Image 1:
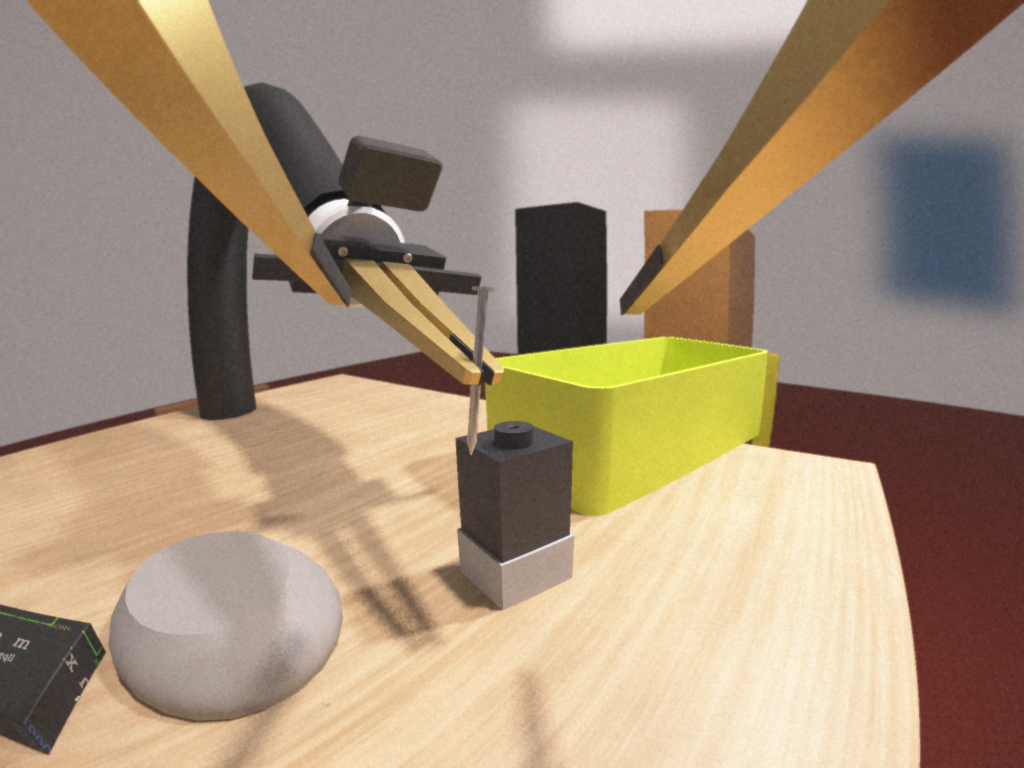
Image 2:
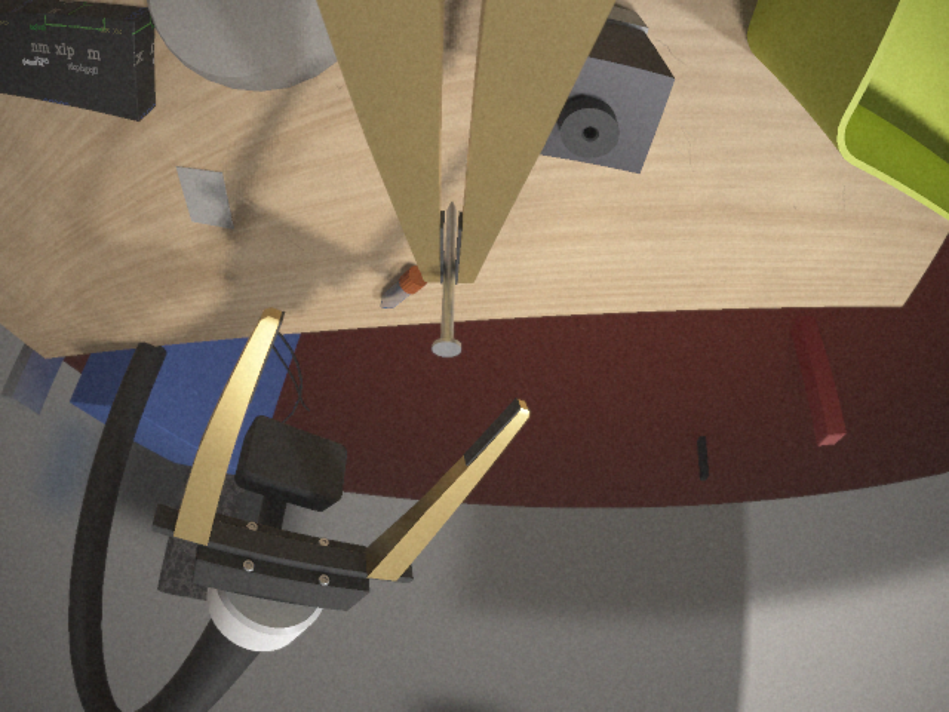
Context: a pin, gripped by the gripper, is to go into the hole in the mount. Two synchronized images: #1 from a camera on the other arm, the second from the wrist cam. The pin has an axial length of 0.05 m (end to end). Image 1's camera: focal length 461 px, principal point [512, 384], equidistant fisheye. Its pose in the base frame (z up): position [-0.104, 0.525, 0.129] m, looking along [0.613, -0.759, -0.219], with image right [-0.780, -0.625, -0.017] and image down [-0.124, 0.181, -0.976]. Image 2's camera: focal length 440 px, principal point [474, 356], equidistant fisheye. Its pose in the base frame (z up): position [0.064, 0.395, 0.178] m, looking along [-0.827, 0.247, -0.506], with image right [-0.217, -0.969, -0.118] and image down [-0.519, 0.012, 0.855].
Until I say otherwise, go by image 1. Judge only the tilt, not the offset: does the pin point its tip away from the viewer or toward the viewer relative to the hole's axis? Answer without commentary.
Toward
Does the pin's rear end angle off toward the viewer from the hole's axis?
No
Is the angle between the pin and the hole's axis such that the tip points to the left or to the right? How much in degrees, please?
Left, 6.0°
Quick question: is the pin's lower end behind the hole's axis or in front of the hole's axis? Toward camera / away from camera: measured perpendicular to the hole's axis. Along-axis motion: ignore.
In front
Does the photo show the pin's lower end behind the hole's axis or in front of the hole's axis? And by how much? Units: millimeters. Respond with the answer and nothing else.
In front, 41 mm
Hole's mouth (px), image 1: [513, 426]
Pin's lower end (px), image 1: [470, 454]
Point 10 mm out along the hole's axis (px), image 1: [513, 402]
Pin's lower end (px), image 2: [452, 201]
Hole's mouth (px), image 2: [590, 133]
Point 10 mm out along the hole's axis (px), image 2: [593, 153]
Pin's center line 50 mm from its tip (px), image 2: [446, 348]
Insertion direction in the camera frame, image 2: [0.12, -0.85, 0.51]
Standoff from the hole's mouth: 5 mm
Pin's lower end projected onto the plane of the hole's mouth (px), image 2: [454, 191]
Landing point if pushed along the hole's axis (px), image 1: [471, 468]
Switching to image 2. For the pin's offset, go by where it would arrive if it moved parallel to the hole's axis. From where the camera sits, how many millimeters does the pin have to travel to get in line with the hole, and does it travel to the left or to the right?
36 mm, to the right
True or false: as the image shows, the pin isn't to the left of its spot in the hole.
False
